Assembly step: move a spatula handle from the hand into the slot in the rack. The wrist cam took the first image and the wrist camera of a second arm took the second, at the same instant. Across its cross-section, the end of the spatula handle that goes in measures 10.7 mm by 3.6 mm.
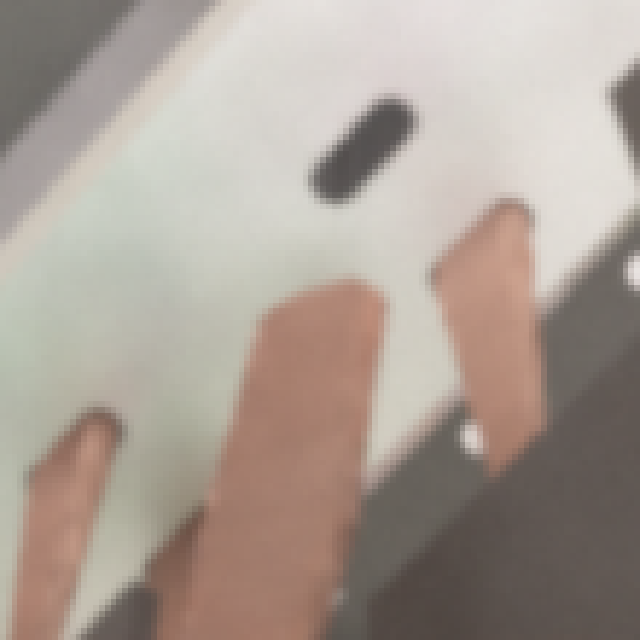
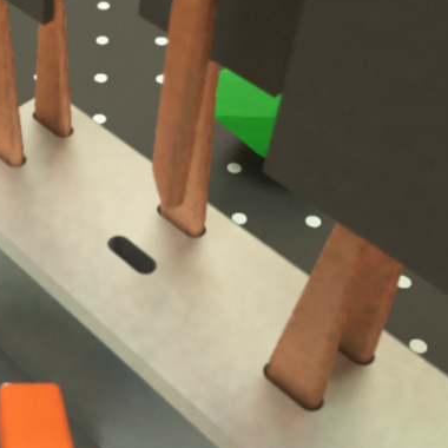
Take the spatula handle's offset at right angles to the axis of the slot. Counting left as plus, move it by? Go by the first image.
-3 mm

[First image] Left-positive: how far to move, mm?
-3 mm

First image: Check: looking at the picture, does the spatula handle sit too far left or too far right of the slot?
Too far left

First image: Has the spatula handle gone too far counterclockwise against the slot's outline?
No

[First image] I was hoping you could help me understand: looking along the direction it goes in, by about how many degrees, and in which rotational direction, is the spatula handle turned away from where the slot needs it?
30° clockwise

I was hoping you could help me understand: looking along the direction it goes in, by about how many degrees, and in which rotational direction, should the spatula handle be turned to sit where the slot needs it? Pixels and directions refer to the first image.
30° counterclockwise

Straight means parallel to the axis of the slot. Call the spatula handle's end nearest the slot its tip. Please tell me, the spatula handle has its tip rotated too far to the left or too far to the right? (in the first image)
Too far to the right.

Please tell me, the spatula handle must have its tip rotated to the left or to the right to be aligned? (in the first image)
To the left.

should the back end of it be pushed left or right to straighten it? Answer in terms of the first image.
right

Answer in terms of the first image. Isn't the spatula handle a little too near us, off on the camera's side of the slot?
No
